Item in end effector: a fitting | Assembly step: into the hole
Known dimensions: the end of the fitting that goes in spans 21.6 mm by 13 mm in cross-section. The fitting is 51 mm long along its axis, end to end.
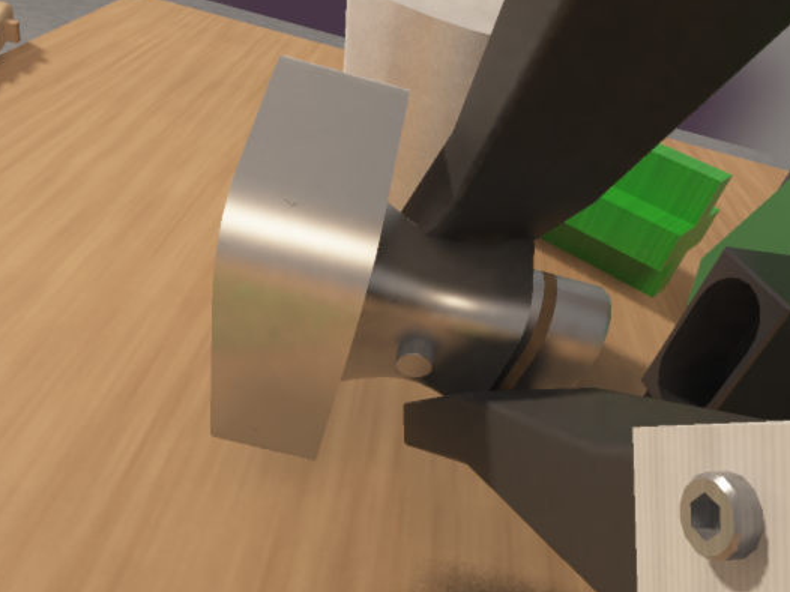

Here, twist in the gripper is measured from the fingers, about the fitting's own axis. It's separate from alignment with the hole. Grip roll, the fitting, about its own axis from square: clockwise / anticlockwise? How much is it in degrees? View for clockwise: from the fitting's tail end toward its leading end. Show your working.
Across its leading end, its midline runs from (576, 319) to (576, 383)
Square in the fingers, that would run from (586, 310) to (567, 390)
So it's rolled about 31° anticlockwise
Answer: Anticlockwise, 31 degrees

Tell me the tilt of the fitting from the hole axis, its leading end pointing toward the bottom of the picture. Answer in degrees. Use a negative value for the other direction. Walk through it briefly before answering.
Leading end at (576, 350)
50 mm back along its center line: (251, 267)
If it were straight, that would be at (243, 321)
The difference has a component of 56.6 px toward the top of the picture
At about 7.36 px/mm, that's 56.6 / 7.36 = 7.7 mm
Its tail end leans asin(7.7 / 50) = 9° that way, so its leading end points toward the bottom of the picture
Answer: +9

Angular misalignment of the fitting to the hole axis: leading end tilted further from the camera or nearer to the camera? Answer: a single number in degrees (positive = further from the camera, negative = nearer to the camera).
-12

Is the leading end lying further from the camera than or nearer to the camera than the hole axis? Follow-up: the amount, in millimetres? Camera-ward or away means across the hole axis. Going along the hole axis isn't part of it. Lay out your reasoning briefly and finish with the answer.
Leading end at (576, 350), hole at (704, 349)
Gap along the axis ≈ 16.8 mm
Pushed straight in, it lands at (671, 358)
Its miss has a component of 30.8 px further from the camera
Scale that way ≈ 4.74 px/mm
Offset = 30.8 / 4.74 = 6.5 mm
Answer: Further, 6.5 mm

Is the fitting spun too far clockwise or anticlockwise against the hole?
clockwise

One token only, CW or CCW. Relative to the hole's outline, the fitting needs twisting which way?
CCW
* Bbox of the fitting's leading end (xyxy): [547, 291, 611, 405]
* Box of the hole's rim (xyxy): [658, 277, 759, 415]
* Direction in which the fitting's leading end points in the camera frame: [0.97, 0.23, 0.07]
